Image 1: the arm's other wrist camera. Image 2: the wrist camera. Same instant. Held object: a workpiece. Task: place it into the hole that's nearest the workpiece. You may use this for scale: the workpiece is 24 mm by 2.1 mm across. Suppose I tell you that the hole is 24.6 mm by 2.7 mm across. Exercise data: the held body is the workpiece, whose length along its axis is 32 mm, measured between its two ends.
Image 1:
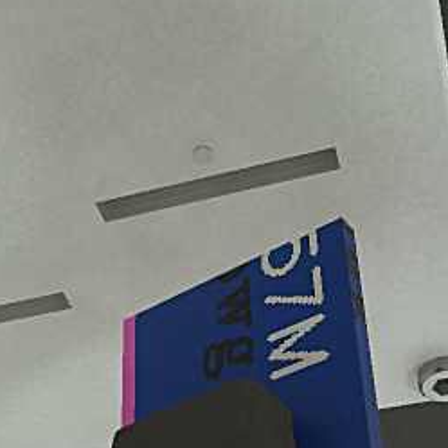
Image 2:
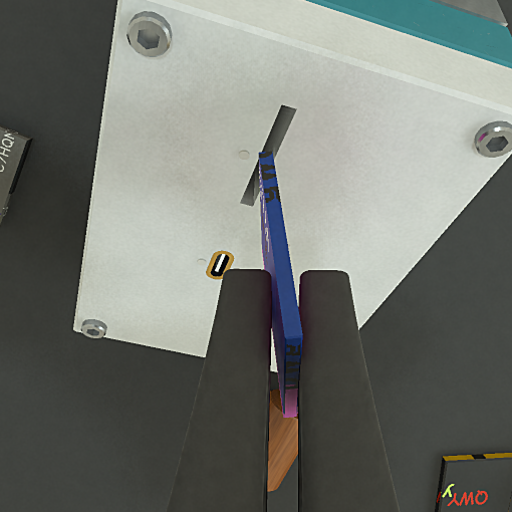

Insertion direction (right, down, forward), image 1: [0.05, -0.77, 0.64]
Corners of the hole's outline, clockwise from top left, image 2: (281, 104), (297, 109), (252, 206), (239, 203)
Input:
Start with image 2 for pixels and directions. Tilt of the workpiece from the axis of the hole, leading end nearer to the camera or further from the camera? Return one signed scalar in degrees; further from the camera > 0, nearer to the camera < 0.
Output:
-2
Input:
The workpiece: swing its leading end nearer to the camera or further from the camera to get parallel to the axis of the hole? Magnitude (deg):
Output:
Further, 2°
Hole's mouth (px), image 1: (215, 186)
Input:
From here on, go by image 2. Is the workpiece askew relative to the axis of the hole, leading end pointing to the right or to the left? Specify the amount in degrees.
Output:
Left, 8°
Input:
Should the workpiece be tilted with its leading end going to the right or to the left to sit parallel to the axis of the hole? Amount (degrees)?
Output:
Right, 8°
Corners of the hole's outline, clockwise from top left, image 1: (95, 203), (335, 146), (340, 168), (104, 222)
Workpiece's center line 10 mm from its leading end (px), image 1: (236, 368)
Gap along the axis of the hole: 1.33 cm
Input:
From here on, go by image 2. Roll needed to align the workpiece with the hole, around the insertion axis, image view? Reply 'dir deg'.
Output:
cw 19
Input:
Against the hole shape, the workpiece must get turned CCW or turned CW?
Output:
CW
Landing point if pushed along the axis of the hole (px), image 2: (269, 152)
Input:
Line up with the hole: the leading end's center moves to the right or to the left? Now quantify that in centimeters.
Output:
Left, 0.05 cm
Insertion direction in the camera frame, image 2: [0.06, -0.77, 0.64]
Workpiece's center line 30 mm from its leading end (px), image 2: (290, 368)
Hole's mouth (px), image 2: (266, 160)
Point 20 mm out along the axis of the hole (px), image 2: (261, 242)
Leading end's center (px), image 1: (231, 276)
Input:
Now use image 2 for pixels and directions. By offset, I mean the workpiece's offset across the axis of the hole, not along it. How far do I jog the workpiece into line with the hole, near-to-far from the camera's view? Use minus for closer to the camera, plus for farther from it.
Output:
+1.7 mm
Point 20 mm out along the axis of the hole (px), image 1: (211, 334)
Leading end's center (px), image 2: (266, 205)
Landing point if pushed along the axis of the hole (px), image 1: (232, 182)
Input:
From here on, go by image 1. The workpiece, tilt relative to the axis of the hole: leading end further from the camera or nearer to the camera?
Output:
Nearer
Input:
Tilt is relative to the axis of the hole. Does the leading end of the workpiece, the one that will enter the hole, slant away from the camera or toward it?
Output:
toward
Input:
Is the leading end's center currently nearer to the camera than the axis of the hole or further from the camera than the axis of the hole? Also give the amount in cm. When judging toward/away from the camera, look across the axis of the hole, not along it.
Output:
Nearer, 0.05 cm
